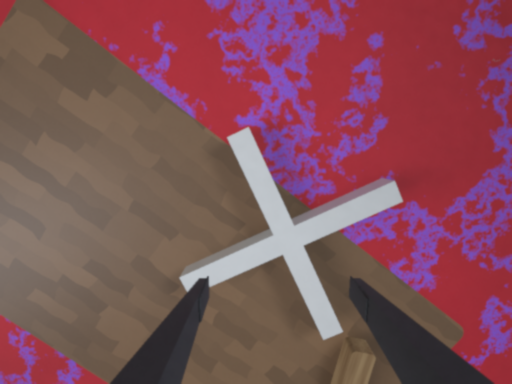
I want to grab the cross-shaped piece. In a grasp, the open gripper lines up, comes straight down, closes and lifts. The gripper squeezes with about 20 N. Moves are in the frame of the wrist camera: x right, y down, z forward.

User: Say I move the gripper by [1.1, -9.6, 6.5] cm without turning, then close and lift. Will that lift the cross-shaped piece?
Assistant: No

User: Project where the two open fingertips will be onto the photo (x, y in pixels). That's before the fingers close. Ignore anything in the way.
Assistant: [242, 111] and [331, 111]

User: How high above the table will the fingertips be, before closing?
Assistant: 0.5 cm
